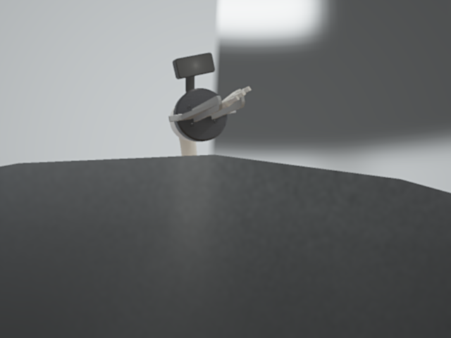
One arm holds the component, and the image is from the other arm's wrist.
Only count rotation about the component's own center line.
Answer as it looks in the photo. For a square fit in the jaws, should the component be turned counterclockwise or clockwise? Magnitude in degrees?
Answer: 29° clockwise
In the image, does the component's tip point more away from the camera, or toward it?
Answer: Toward
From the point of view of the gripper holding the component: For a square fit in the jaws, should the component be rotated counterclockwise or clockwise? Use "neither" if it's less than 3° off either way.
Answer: Counterclockwise
